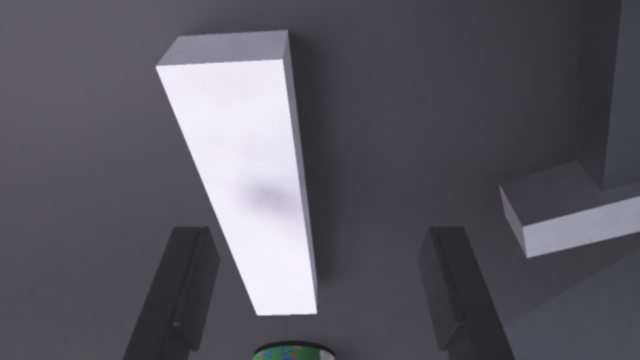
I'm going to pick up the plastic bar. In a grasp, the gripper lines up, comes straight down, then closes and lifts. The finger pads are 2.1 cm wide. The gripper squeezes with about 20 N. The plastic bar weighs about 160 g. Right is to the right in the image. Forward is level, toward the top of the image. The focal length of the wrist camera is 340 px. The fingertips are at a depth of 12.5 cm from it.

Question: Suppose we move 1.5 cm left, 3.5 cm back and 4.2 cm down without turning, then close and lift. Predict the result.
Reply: It's held firmly, and lifts cleanly.

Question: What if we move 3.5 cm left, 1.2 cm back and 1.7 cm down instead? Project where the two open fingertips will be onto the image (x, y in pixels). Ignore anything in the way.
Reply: (148, 226) and (326, 226)

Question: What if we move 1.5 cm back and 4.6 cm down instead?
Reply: (242, 184) and (395, 184)
